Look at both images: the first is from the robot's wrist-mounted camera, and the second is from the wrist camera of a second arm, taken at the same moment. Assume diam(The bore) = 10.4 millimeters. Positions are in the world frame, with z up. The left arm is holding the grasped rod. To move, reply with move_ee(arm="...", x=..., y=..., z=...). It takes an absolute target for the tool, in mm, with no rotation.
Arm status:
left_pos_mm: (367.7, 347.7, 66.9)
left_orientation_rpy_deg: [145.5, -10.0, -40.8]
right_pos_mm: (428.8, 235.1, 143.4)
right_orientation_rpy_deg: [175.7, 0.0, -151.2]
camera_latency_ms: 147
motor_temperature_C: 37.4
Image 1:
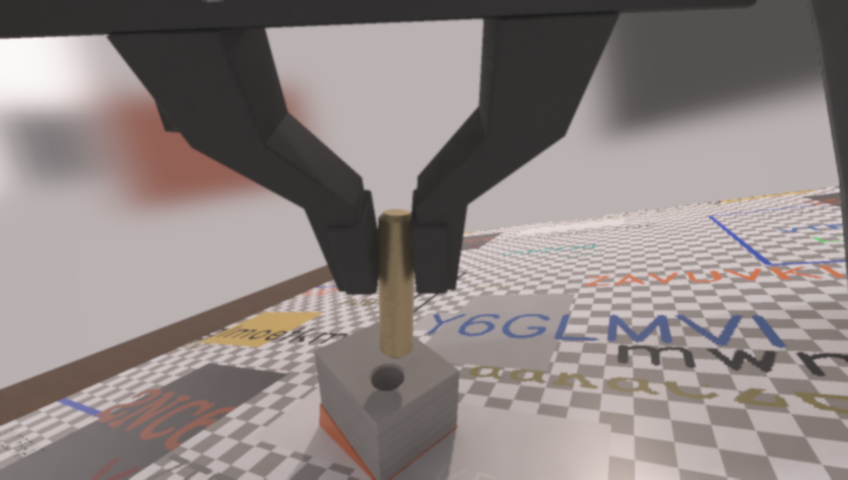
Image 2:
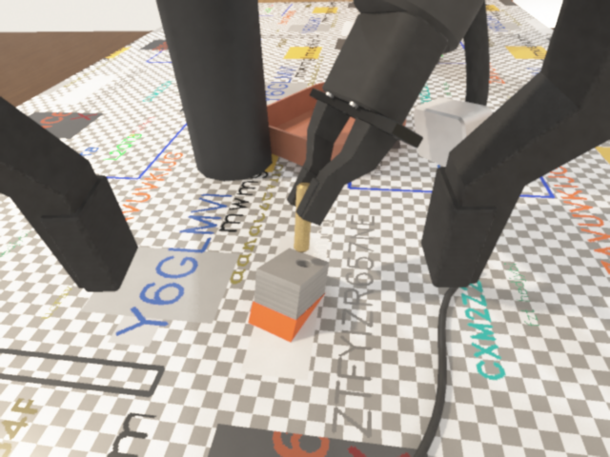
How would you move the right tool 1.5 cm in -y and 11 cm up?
move_ee(arm="right", x=428.8, y=220.1, z=253.4)
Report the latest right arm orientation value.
[175.7, 0.0, -151.2]
